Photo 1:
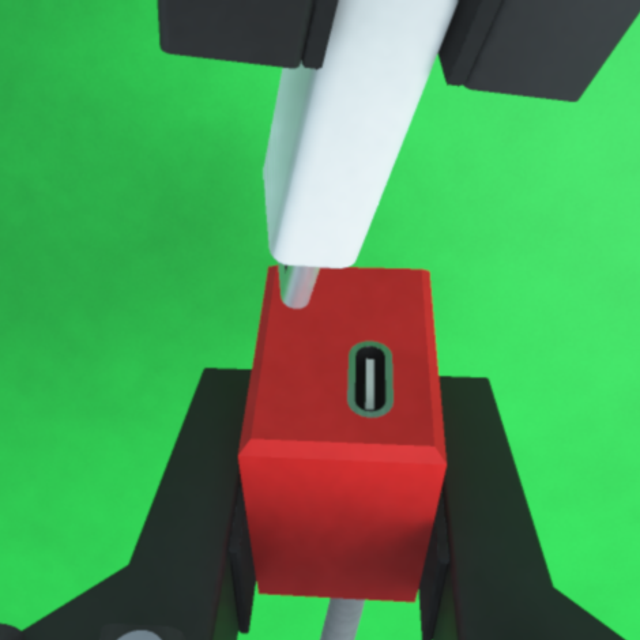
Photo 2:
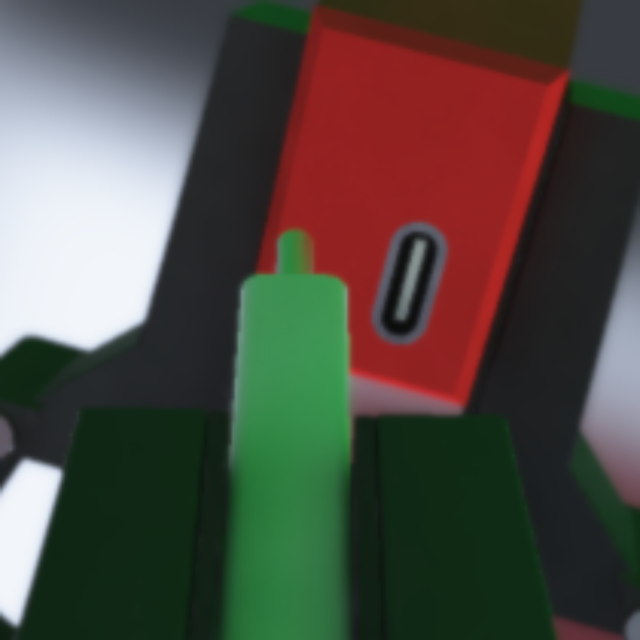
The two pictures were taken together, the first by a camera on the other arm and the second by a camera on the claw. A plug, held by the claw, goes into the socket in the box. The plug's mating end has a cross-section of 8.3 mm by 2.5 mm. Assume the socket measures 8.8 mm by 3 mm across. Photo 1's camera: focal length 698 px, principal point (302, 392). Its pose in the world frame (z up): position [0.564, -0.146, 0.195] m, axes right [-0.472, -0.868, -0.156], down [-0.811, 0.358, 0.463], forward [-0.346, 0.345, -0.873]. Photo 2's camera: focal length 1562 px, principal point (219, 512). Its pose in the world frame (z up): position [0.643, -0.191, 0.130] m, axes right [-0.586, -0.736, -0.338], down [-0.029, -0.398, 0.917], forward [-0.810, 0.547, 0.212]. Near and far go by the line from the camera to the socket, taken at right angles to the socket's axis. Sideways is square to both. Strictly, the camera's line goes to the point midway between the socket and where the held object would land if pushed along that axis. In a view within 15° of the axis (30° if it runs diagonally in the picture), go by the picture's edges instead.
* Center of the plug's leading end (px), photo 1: (291, 272)
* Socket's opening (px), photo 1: (370, 377)
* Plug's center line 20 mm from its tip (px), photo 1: (347, 75)
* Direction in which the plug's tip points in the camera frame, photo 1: [-0.19, 0.49, 0.85]
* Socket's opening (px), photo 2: (409, 284)
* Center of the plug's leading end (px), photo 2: (294, 277)
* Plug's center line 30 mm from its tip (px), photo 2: (287, 581)
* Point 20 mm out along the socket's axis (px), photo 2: (367, 393)
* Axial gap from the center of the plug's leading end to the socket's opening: 10.6 mm
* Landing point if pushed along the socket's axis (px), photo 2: (322, 228)
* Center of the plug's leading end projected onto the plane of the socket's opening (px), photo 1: (295, 356)
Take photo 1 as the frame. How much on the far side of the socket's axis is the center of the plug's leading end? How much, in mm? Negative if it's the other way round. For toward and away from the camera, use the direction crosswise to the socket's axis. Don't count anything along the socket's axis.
2.7
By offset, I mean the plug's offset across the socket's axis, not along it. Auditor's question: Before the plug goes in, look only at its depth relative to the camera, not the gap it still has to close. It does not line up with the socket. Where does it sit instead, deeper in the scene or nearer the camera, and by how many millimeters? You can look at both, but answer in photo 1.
Deeper in the scene, 2.7 mm
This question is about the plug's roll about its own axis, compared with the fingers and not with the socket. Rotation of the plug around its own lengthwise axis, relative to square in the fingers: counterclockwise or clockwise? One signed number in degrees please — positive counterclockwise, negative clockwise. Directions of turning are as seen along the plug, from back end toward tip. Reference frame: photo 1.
0
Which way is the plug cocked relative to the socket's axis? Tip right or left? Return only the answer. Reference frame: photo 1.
Left
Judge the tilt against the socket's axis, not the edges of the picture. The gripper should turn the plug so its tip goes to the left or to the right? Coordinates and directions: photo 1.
So the tip goes to the right.
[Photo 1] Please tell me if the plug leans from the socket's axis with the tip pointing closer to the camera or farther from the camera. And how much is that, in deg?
Farther, 12°
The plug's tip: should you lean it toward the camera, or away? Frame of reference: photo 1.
toward
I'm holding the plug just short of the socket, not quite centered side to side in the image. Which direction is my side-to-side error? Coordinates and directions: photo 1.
Leftward.
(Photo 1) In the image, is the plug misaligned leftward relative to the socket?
Yes
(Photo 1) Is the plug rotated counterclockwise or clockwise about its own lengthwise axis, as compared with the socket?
Counterclockwise
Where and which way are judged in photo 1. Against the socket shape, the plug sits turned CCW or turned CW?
CCW
